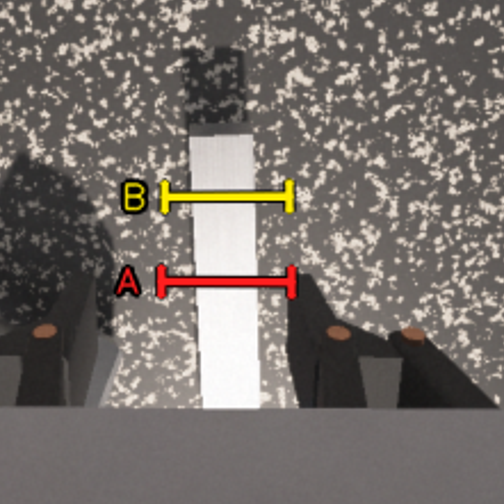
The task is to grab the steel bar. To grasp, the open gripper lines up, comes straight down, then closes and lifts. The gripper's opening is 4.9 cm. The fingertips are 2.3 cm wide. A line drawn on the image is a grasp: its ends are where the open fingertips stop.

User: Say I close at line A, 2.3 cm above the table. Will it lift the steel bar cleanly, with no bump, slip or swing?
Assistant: No.
